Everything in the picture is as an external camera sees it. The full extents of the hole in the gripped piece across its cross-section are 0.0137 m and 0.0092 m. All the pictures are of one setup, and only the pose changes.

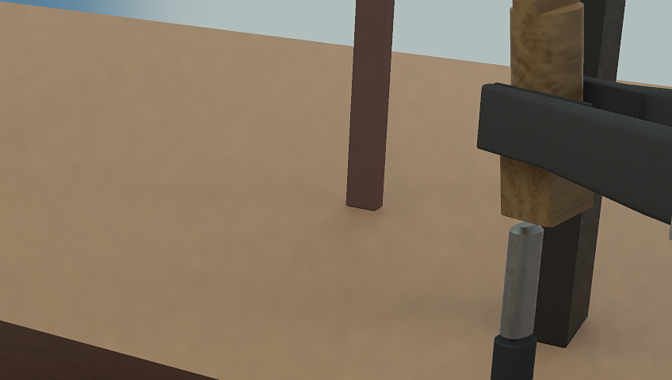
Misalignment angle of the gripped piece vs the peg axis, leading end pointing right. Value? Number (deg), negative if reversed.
6
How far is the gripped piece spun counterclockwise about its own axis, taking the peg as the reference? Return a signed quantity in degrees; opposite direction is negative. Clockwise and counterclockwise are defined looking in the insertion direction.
6
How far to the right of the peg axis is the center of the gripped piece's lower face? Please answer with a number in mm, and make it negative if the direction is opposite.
6
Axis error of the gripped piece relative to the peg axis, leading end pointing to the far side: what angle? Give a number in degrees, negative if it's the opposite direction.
4
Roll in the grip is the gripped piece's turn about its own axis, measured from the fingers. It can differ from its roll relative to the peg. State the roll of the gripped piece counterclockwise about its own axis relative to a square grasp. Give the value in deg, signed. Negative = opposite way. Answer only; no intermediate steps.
0
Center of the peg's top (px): [527, 224]

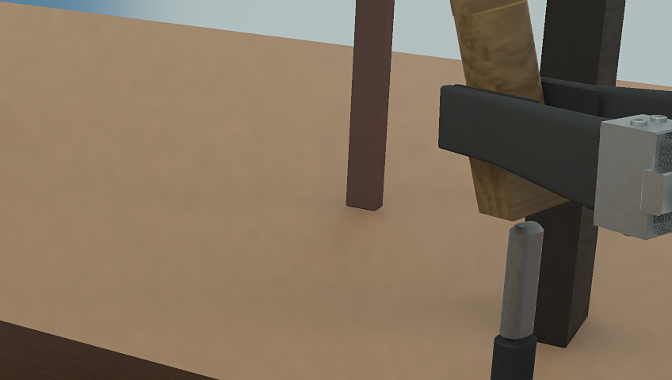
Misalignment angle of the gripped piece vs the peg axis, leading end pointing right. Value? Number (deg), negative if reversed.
15
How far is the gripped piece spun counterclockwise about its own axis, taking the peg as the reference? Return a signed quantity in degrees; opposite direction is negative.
-11
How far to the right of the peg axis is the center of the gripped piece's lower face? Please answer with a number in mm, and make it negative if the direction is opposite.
-1
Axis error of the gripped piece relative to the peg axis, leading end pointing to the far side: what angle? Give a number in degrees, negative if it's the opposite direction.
0
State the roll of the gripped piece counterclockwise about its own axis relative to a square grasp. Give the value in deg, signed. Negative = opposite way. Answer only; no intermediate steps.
-12
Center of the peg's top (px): [527, 224]

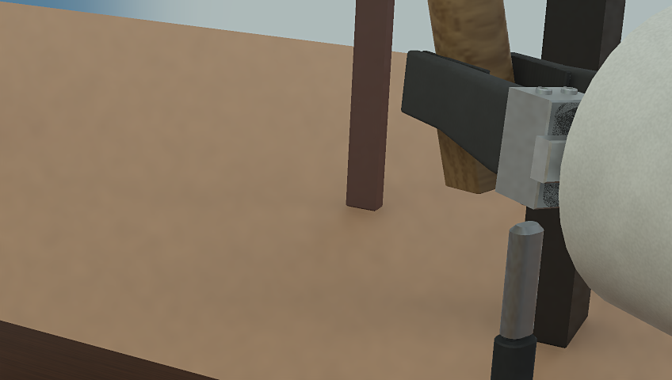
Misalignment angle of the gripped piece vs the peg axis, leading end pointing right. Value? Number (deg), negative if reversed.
13
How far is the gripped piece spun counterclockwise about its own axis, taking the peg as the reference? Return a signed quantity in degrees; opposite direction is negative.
-11
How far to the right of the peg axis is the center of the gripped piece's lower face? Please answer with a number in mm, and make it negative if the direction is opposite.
-13
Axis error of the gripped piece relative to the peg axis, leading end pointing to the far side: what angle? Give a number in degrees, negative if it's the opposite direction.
-1
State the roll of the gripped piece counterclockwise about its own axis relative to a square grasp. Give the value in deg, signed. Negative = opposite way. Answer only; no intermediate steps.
-1
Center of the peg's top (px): [527, 224]

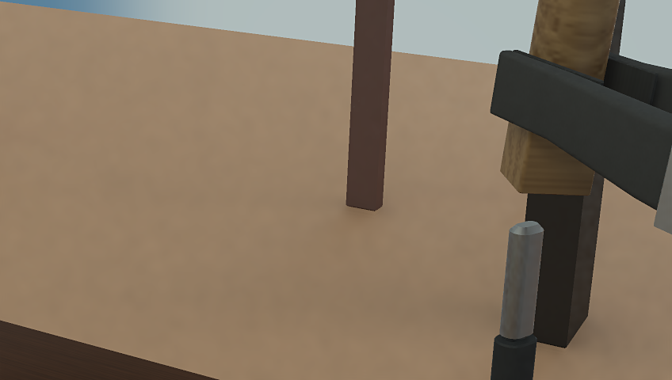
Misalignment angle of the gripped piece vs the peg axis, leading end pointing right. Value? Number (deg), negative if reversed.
-4
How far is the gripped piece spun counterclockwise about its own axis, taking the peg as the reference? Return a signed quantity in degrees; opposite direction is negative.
-28
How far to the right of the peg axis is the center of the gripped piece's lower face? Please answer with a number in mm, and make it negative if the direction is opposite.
4
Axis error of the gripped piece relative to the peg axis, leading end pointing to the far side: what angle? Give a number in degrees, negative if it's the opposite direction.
3
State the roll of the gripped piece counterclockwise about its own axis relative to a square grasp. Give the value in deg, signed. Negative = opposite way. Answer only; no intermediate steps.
-28
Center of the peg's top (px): [527, 224]

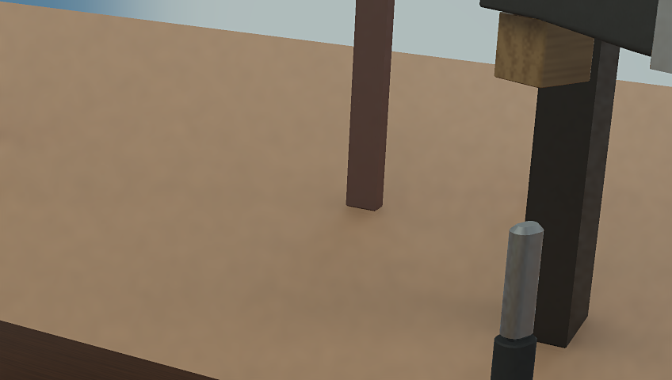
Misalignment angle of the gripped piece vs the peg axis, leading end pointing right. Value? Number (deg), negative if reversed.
0
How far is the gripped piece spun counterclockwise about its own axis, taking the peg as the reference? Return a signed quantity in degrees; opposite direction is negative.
0
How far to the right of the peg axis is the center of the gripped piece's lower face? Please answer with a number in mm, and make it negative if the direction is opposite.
0
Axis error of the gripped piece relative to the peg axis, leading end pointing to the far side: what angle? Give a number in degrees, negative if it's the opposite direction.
0
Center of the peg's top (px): [527, 224]

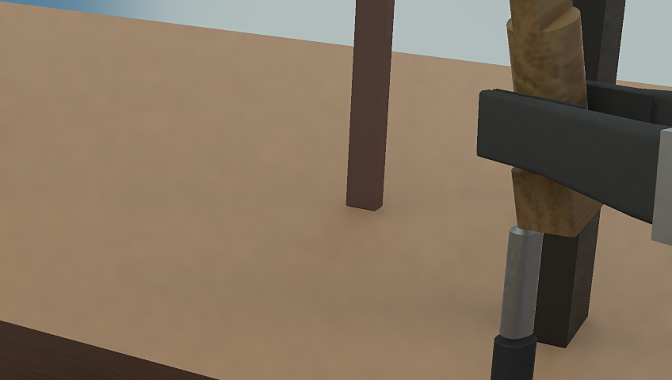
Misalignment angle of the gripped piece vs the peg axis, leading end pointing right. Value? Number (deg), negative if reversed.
10
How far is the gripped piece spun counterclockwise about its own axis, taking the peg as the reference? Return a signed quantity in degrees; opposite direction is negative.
16
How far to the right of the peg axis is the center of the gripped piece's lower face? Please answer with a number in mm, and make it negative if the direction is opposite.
11
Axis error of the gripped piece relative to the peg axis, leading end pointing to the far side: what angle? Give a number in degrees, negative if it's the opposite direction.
12
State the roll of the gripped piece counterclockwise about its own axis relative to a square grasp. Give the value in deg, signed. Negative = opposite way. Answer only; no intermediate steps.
16
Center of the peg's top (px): [527, 224]

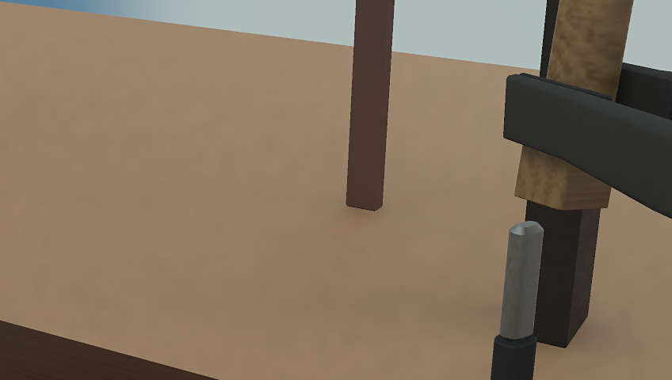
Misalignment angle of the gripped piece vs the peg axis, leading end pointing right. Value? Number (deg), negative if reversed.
-4
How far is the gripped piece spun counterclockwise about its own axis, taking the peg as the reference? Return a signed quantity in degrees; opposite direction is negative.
0
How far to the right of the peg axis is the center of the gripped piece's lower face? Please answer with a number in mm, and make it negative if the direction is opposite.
10
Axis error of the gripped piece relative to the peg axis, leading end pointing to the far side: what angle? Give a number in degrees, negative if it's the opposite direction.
-7
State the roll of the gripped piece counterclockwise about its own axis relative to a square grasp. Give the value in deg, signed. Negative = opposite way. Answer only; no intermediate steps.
0
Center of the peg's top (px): [527, 224]

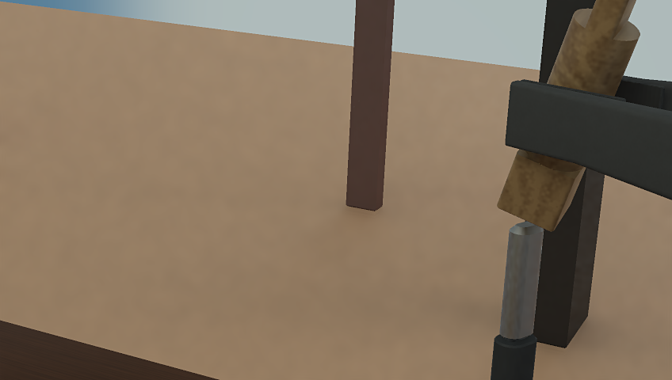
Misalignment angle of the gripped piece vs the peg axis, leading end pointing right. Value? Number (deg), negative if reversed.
-14
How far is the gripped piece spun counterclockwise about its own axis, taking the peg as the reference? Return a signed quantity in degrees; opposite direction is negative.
28
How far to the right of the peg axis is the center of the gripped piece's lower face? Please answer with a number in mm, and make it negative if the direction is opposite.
2
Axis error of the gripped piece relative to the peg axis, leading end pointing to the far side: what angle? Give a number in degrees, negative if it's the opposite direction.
11
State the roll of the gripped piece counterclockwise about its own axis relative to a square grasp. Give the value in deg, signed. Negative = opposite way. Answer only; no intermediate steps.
17
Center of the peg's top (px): [527, 224]
